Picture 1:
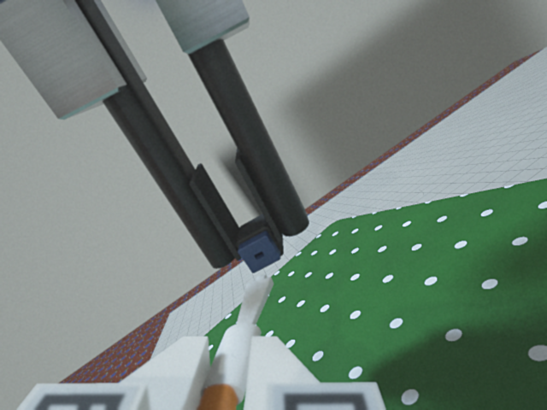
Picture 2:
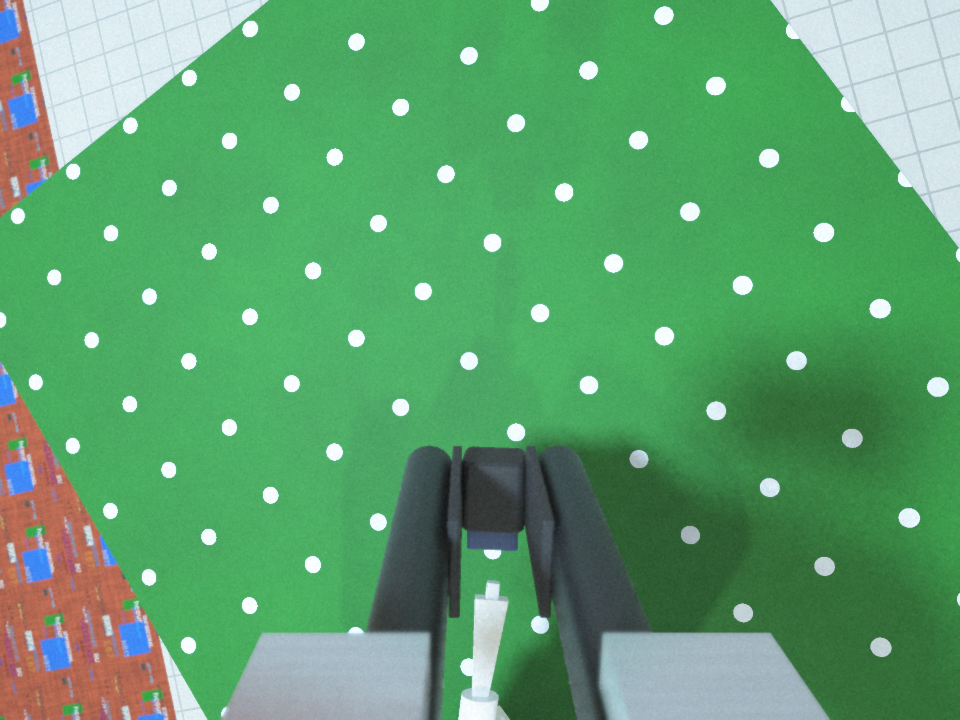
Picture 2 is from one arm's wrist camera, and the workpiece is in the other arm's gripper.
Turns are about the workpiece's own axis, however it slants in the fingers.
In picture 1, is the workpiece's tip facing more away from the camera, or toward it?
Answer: Away
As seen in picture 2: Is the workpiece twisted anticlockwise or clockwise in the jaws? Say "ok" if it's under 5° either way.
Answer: Clockwise
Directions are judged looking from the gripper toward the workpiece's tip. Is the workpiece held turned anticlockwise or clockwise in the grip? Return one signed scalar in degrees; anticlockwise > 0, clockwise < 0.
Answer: 20
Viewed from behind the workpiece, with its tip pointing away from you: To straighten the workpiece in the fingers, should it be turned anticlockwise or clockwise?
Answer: Clockwise
